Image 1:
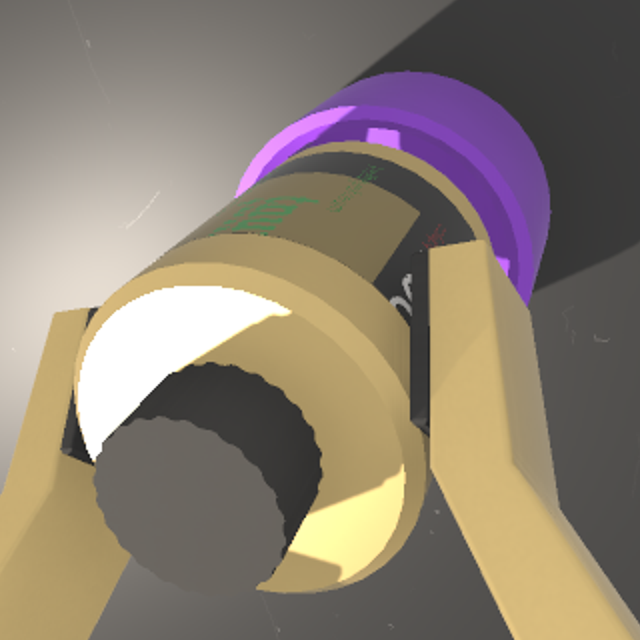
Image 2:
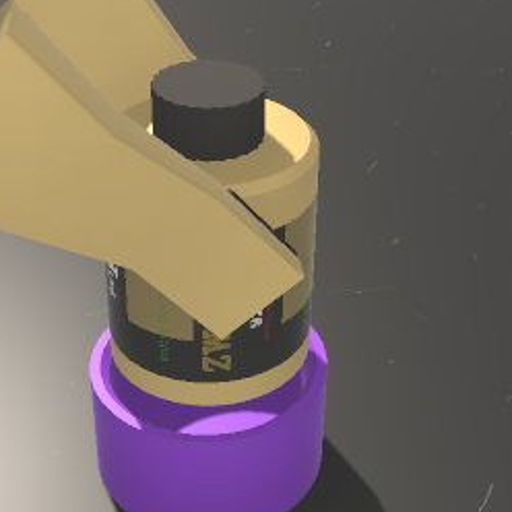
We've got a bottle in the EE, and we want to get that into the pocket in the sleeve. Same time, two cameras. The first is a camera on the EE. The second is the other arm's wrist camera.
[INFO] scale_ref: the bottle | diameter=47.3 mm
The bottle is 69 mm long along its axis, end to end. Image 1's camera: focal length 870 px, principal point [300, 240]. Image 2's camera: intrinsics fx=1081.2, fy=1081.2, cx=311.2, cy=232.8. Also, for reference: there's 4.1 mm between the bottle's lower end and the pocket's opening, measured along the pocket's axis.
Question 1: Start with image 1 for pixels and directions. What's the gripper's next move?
It's lined up and straight, so slide it straight in.
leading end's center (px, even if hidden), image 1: [364, 266]
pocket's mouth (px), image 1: [372, 259]
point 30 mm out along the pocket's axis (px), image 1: [318, 334]
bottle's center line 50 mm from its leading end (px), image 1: [254, 416]
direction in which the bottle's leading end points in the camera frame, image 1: [0.35, -0.36, 0.87]
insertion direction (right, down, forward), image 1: [0.35, -0.36, 0.87]
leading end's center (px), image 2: [210, 345]
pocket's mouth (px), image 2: [209, 359]
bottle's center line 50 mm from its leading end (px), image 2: [209, 164]
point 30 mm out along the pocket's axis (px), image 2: [208, 257]
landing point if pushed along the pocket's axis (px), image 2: [211, 358]
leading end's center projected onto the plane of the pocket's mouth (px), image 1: [370, 258]
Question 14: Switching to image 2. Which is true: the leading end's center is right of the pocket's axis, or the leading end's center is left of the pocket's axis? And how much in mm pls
right, 0.3 mm
